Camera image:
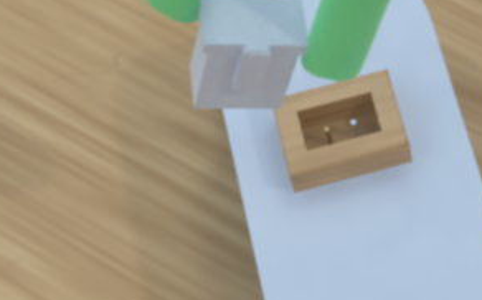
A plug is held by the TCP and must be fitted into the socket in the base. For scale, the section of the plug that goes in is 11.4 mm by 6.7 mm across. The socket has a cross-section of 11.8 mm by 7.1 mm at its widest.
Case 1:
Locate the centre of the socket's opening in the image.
(338, 121)

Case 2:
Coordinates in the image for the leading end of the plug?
(234, 88)

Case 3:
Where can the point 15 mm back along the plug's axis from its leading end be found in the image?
(254, 21)

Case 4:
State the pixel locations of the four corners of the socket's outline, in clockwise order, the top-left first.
(296, 111), (370, 91), (382, 131), (306, 151)

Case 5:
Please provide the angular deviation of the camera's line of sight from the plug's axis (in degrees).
35°

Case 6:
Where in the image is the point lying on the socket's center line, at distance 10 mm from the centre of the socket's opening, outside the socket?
(330, 89)

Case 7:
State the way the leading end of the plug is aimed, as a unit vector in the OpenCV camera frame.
[-0.24, 0.54, 0.81]

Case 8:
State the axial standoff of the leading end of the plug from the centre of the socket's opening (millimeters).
28.4 mm

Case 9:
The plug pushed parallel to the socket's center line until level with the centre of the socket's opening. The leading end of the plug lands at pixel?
(270, 180)

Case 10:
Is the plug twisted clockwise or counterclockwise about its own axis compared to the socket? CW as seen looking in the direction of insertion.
clockwise

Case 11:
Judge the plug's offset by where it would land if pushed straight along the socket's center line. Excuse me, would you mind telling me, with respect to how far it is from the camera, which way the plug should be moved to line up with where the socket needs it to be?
Farther from the camera

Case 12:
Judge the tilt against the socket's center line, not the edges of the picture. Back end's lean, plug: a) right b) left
a

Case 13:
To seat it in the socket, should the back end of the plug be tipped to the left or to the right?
left
